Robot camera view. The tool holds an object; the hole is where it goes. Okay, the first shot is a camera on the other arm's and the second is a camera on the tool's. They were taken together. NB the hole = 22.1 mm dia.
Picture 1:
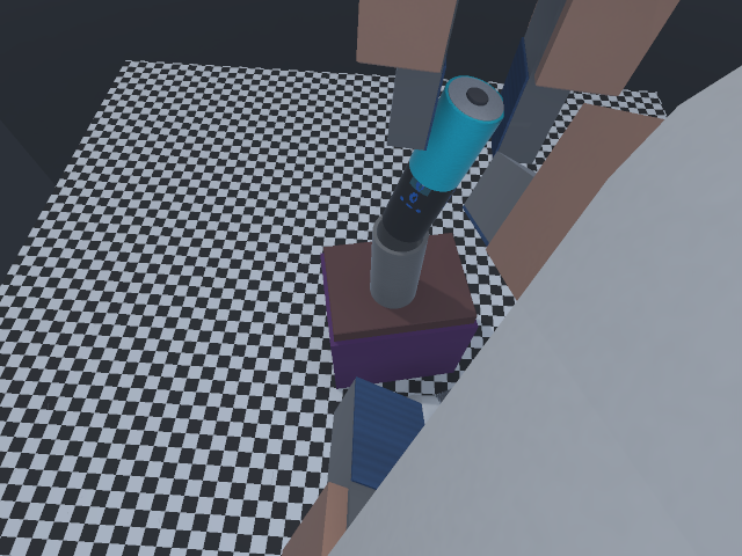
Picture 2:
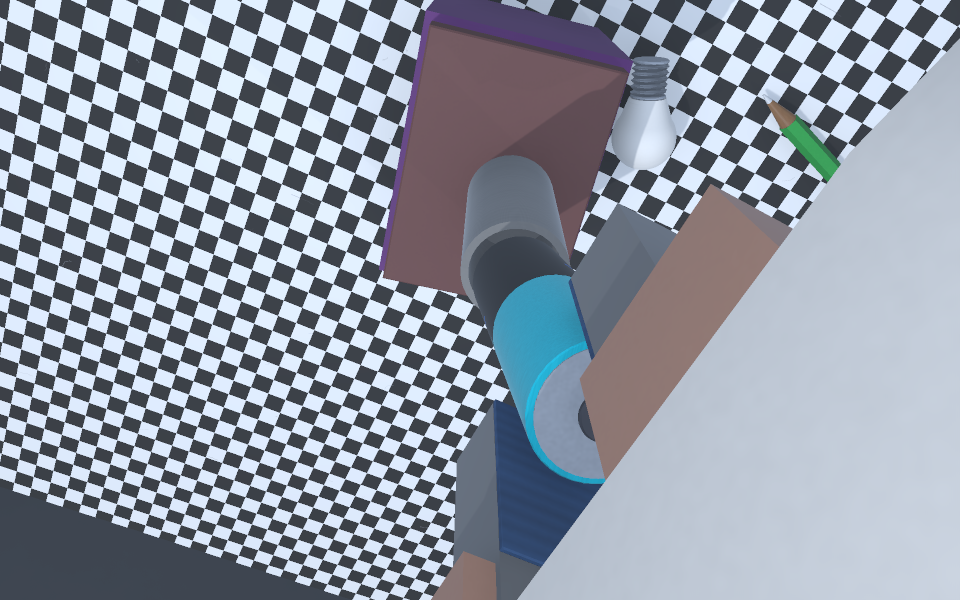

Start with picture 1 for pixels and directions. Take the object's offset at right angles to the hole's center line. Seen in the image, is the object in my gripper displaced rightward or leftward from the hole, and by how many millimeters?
Rightward, 1 mm
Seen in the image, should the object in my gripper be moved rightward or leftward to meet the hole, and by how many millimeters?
Leftward, 1 mm
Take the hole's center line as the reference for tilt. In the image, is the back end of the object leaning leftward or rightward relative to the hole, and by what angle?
Rightward, 14°
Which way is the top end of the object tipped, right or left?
It's tipped right.
